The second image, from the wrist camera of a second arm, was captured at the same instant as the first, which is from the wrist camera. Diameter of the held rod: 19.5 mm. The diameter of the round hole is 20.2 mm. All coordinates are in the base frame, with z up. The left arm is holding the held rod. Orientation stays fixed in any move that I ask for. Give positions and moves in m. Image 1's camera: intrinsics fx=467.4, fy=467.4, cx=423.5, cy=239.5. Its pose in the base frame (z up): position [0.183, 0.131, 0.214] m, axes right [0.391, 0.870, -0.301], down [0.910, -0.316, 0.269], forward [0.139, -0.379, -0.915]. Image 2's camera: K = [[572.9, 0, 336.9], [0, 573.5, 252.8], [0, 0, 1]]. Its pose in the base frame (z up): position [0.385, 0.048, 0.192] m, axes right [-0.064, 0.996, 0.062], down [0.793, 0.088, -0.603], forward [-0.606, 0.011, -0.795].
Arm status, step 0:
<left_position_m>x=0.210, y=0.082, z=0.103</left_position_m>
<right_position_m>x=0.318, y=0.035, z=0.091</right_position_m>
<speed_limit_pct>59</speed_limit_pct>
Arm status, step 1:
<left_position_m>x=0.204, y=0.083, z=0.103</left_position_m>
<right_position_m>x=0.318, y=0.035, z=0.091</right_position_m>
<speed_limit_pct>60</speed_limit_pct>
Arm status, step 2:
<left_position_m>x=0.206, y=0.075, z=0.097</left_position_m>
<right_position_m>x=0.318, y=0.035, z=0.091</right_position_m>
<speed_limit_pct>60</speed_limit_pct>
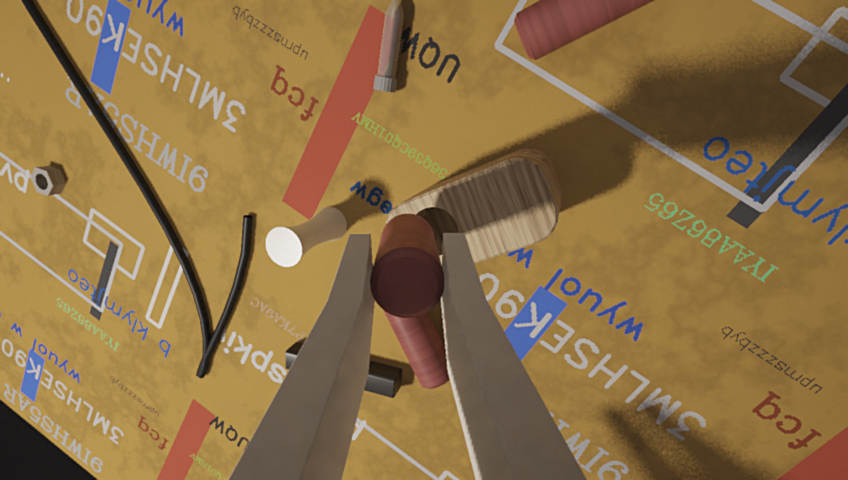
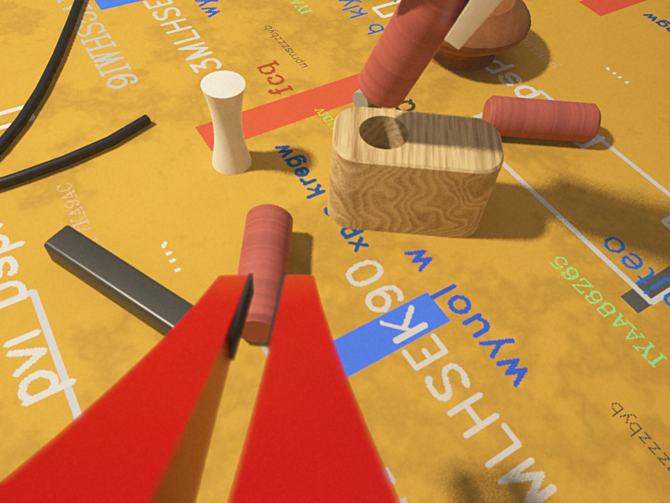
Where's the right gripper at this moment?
x=0.318, y=0.035, z=0.091
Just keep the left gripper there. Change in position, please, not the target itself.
x=0.000, y=0.000, z=0.000
